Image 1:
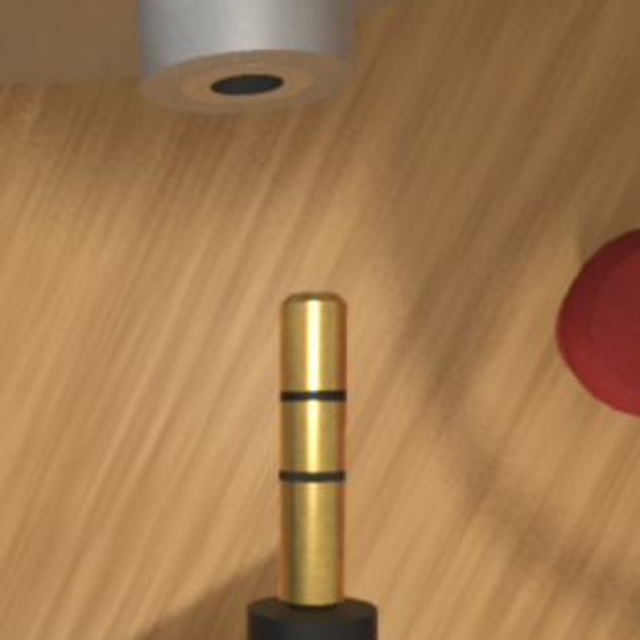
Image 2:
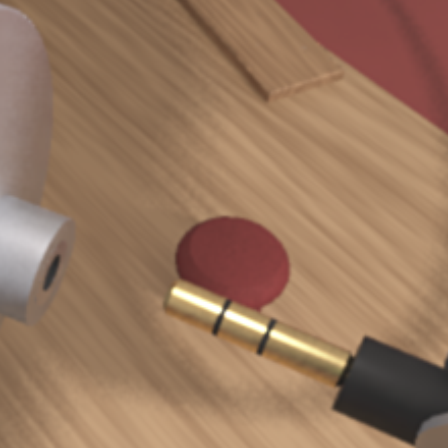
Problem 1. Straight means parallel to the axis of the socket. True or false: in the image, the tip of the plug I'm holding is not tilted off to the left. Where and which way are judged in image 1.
True
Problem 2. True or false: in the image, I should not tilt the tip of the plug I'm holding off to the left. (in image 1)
False
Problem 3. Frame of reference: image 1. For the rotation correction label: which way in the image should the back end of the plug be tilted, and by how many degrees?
Right, 3°
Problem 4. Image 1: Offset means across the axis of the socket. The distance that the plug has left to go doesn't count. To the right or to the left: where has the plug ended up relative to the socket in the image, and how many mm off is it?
To the right, 5.2 mm
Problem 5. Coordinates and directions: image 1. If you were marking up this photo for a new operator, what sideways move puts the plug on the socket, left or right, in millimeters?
Left, 5.2 mm
